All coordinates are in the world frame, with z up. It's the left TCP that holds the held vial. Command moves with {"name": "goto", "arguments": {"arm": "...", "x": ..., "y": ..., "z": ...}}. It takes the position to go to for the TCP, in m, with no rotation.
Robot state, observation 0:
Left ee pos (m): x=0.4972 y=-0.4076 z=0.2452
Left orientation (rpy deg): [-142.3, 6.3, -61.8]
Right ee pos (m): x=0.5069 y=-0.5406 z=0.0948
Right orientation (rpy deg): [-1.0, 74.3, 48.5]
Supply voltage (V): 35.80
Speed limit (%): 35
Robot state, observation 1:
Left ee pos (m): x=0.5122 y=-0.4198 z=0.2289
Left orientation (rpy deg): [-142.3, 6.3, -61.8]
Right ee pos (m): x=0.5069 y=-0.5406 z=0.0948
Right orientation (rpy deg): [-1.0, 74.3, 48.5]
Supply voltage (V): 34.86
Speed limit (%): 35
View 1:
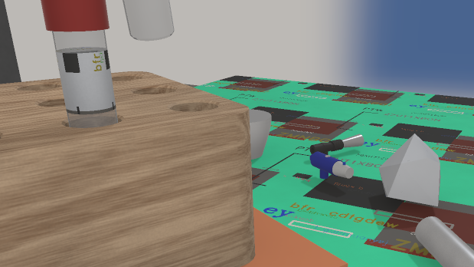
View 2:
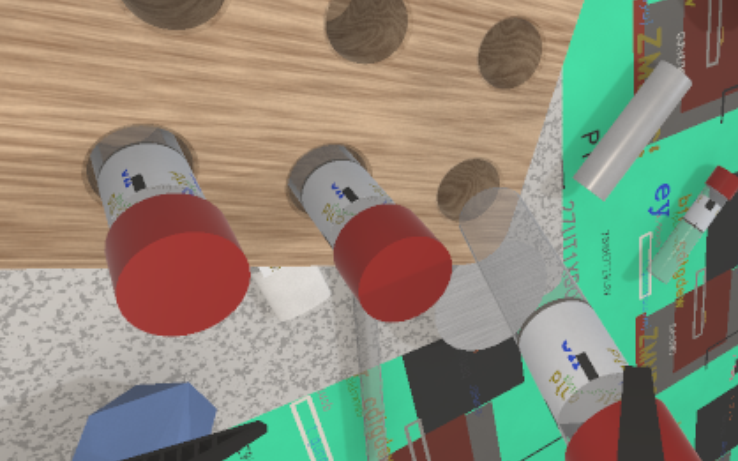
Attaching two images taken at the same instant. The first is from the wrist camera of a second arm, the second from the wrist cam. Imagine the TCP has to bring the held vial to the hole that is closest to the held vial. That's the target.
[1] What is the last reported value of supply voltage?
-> 34.86 V

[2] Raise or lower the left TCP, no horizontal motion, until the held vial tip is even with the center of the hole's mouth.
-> {"name": "goto", "arguments": {"arm": "left", "x": 0.5122, "y": -0.4198, "z": 0.2012}}

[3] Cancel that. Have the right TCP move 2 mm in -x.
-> {"name": "goto", "arguments": {"arm": "right", "x": 0.5049, "y": -0.5406, "z": 0.0948}}
